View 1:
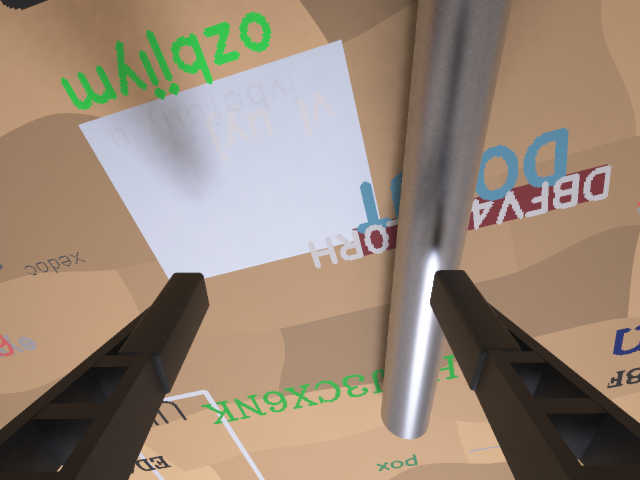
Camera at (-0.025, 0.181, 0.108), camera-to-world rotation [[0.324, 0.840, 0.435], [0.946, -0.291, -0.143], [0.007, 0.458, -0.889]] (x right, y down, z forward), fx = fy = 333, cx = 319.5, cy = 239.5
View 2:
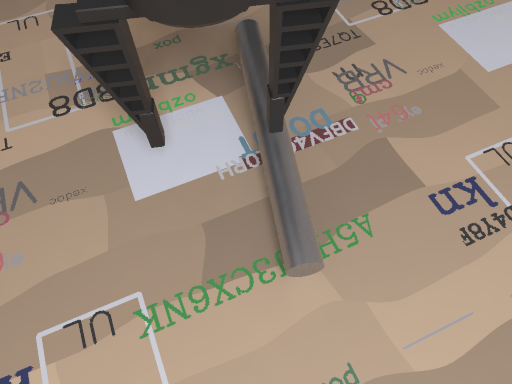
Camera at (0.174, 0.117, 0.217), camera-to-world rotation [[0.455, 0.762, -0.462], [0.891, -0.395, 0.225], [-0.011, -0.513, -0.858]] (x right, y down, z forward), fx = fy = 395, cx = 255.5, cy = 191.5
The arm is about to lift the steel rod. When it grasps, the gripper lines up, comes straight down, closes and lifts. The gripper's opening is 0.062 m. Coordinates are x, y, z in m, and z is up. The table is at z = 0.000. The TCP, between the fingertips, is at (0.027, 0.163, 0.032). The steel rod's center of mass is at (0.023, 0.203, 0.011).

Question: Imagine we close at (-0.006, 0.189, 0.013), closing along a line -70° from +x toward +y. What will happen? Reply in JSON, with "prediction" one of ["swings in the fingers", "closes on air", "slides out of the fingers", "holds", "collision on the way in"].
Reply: {"prediction": "collision on the way in"}
